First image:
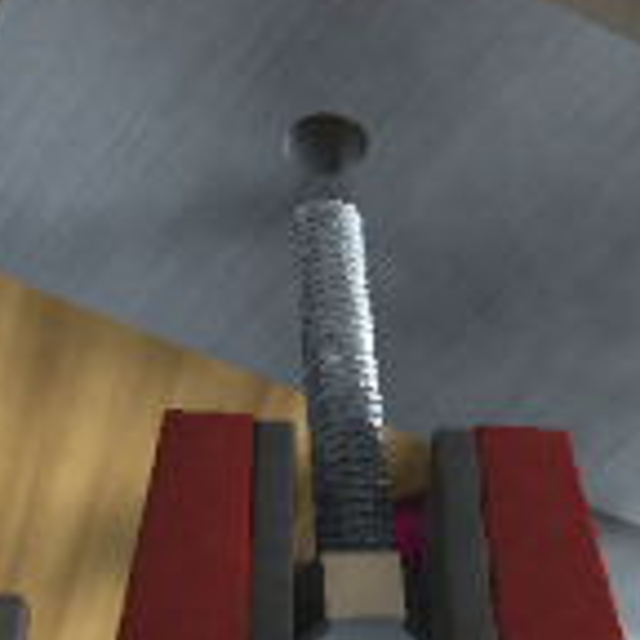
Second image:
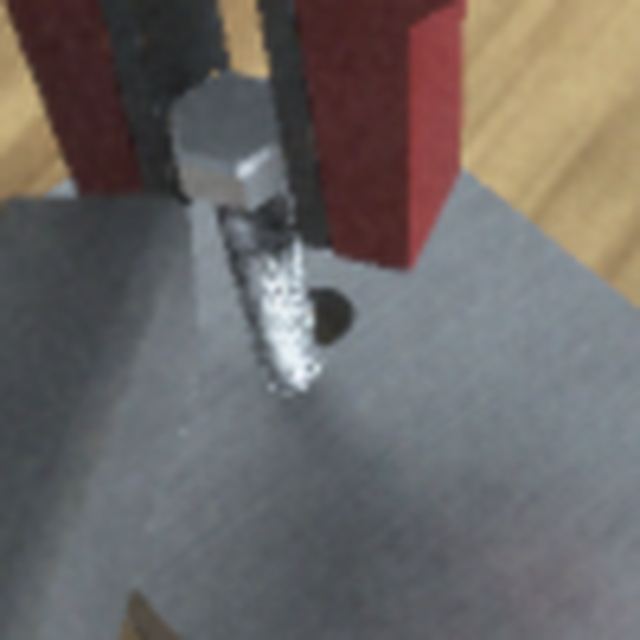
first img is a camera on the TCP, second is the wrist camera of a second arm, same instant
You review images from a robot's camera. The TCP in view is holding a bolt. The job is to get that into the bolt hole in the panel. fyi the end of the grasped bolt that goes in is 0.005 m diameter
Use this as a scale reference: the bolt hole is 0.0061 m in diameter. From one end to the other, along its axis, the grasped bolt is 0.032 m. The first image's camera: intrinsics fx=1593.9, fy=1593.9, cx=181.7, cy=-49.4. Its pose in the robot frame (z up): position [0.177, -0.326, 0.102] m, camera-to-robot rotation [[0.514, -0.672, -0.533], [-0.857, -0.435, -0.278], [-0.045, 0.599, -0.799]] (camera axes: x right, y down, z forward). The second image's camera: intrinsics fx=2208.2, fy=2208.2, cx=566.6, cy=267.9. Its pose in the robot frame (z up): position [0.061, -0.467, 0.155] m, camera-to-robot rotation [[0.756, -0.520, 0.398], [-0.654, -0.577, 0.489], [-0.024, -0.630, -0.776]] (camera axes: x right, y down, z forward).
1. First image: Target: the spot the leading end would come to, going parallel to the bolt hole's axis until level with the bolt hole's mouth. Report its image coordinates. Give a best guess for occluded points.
(326, 203)

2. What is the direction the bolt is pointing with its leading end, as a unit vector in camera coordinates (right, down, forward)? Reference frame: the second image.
[0.01, 0.54, 0.84]

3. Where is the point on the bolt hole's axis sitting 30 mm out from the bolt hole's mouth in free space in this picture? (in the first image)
(339, 515)

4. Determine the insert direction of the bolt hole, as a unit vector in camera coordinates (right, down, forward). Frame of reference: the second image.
[0.02, 0.63, 0.78]

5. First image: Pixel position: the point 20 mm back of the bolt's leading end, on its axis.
(348, 471)

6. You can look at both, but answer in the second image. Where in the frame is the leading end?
(289, 365)

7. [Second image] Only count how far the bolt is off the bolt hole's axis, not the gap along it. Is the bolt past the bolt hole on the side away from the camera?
No

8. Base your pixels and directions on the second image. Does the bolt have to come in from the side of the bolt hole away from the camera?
No

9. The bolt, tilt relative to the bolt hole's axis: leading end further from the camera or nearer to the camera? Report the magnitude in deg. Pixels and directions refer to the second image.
6° further

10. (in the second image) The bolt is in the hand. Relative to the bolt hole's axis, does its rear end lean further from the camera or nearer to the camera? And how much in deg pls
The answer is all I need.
6° nearer

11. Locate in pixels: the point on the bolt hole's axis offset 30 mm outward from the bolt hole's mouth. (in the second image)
(266, 45)

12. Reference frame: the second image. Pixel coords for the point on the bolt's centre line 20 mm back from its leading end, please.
(254, 219)

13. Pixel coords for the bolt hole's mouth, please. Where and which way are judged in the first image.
(325, 144)

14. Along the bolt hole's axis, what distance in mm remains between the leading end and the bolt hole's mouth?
1.5 mm

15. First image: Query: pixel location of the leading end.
(327, 219)

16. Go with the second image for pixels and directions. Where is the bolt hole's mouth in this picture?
(316, 317)

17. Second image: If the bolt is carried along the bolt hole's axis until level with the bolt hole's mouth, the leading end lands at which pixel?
(292, 377)

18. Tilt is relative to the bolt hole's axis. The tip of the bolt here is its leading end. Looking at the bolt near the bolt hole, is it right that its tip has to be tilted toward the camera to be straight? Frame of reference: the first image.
No
